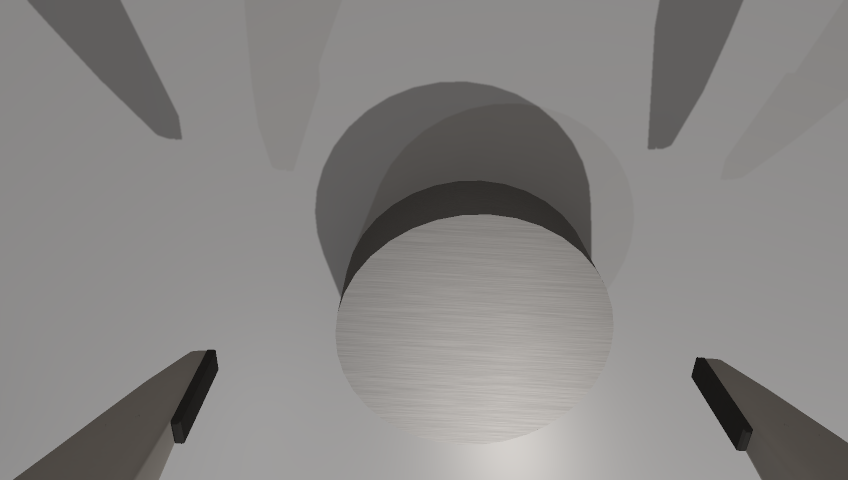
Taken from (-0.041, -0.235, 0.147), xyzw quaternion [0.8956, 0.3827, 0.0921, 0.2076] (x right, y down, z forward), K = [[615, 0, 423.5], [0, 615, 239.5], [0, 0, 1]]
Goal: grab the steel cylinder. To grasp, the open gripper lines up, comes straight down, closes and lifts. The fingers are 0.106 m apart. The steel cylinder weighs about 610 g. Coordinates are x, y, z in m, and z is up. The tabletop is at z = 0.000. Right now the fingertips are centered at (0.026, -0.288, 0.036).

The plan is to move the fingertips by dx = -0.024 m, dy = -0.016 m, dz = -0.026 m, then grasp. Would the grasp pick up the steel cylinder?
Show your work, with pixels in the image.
Open fingertips: (133, 275) and (549, 282)
Their height above the table: 0.010 m
Way in: a finger hits the steel cylinder at (558, 313).
Answer: No
